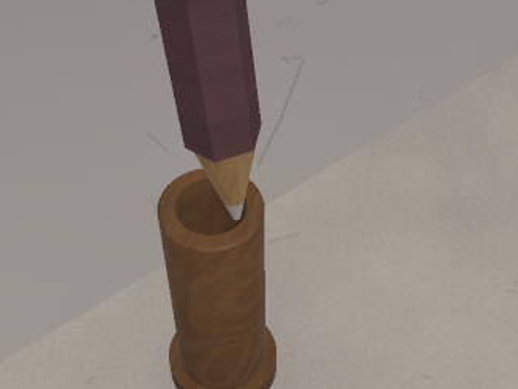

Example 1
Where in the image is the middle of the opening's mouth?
x=210, y=206

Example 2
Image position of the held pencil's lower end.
x=236, y=217

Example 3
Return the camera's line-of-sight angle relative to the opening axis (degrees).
40°

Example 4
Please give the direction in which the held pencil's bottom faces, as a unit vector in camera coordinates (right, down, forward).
[0.08, 0.62, 0.78]

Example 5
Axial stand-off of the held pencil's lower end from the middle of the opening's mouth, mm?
8.7 mm

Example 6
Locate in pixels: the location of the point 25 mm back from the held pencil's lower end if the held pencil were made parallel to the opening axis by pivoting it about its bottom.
x=229, y=61

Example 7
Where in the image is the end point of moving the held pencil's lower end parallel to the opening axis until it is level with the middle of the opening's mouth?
x=238, y=258

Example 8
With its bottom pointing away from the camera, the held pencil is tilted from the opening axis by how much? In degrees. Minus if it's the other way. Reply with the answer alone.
-9

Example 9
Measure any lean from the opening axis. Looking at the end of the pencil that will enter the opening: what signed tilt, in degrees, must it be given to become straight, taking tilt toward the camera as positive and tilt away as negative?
-9°

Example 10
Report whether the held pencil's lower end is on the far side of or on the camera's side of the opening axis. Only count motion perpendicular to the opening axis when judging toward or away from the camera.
Camera's side

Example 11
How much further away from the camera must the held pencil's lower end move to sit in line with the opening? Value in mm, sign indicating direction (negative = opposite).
9.2

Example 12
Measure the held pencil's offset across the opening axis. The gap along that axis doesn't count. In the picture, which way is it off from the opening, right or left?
right

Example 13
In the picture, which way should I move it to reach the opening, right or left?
left

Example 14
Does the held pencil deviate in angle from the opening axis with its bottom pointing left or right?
Right

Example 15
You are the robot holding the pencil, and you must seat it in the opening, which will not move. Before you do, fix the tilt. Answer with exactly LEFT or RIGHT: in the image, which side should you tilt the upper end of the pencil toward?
RIGHT
